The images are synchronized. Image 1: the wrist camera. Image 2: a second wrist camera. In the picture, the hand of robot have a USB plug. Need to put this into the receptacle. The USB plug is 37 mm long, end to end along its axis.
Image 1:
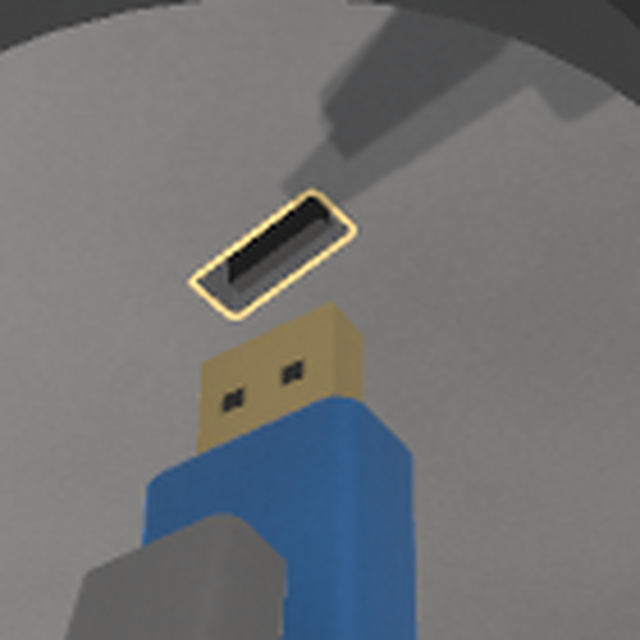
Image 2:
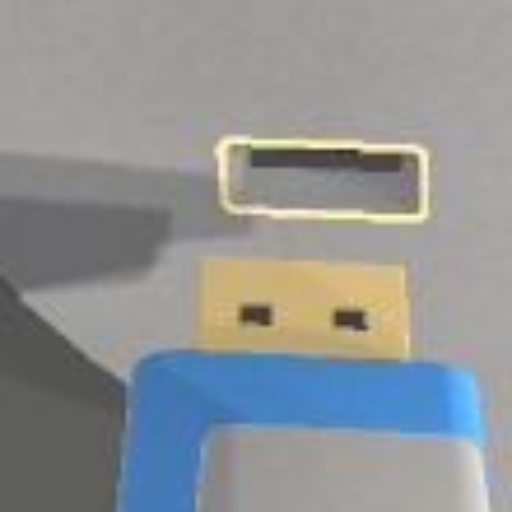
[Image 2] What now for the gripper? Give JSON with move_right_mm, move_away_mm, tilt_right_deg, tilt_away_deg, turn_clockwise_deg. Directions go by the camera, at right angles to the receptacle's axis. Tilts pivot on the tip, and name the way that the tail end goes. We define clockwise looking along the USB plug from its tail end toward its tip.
{"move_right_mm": 0.0, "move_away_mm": 0.0, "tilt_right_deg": -7, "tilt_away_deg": 3, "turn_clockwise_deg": -6}
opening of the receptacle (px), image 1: (272, 256)
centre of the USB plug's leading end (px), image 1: (282, 348)
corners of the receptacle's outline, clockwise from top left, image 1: (194, 281), (312, 193), (352, 230), (235, 316)
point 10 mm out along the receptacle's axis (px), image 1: (280, 337)
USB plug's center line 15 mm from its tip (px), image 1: (277, 501)
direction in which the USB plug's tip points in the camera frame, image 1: [0.01, -0.79, 0.61]
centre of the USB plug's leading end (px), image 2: (299, 289)
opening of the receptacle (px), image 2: (323, 179)
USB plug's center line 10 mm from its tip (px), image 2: (300, 396)
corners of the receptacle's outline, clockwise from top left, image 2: (224, 143), (420, 152), (421, 215), (229, 206)
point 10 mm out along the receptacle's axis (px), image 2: (303, 275)
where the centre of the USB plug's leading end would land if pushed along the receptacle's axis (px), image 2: (322, 179)
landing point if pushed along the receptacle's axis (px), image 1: (273, 255)
